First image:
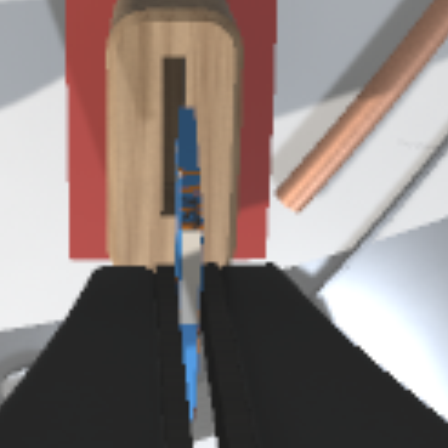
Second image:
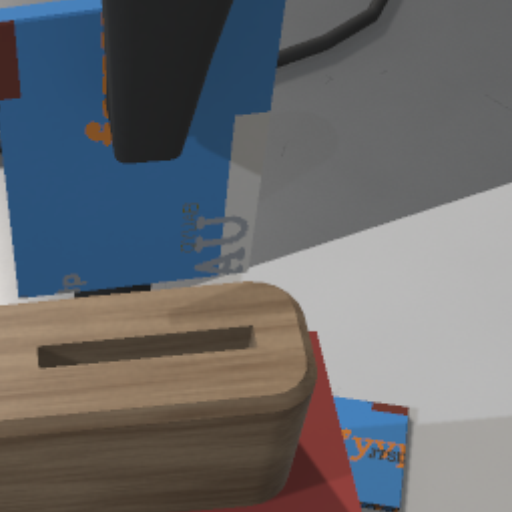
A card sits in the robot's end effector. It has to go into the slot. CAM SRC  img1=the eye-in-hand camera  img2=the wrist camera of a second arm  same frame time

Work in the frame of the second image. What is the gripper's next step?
Shift the card 2 mm to the right and 1 mm further from the camera. Then slide it straight in.
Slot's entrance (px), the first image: (173, 139)
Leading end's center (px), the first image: (184, 191)
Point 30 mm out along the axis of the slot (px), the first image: (180, 237)
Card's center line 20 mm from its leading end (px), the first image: (186, 270)
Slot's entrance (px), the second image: (146, 346)
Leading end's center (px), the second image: (131, 279)
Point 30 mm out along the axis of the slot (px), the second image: (161, 138)
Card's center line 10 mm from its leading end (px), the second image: (132, 206)
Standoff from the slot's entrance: 13 mm
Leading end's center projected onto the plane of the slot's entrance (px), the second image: (127, 356)
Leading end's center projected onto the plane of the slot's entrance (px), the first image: (181, 154)
